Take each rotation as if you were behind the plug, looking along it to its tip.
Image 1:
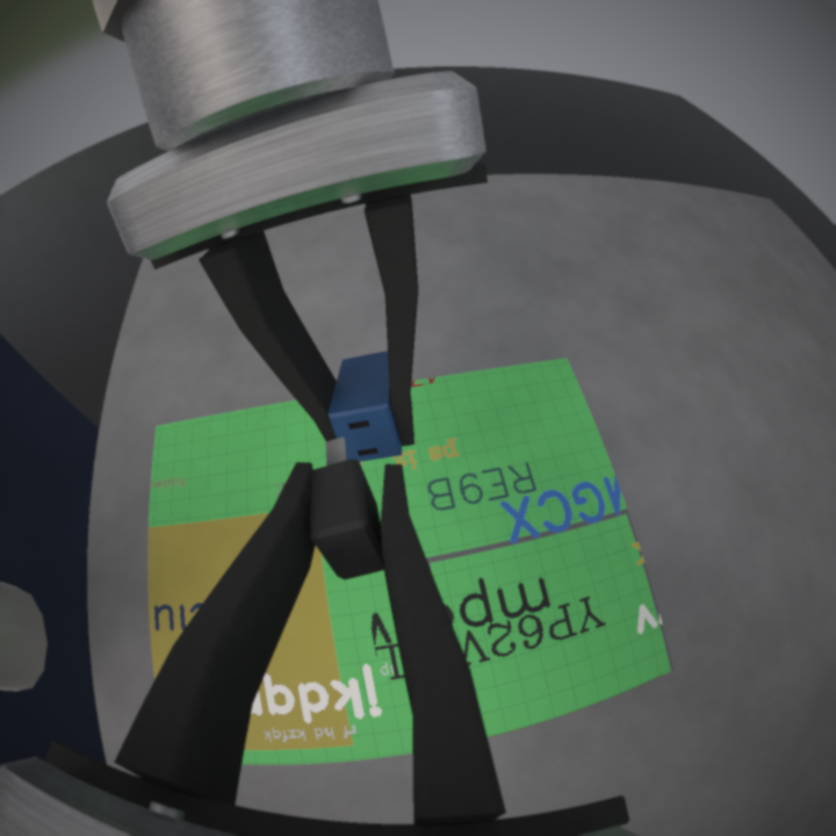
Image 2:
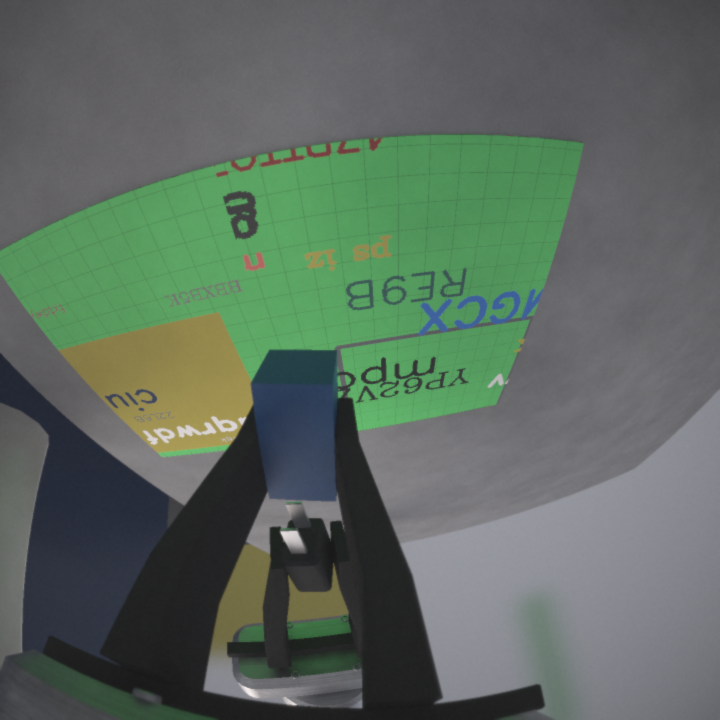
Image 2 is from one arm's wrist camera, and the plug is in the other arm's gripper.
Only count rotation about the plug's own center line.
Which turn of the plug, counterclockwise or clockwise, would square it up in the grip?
clockwise
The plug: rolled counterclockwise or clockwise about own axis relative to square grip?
counterclockwise
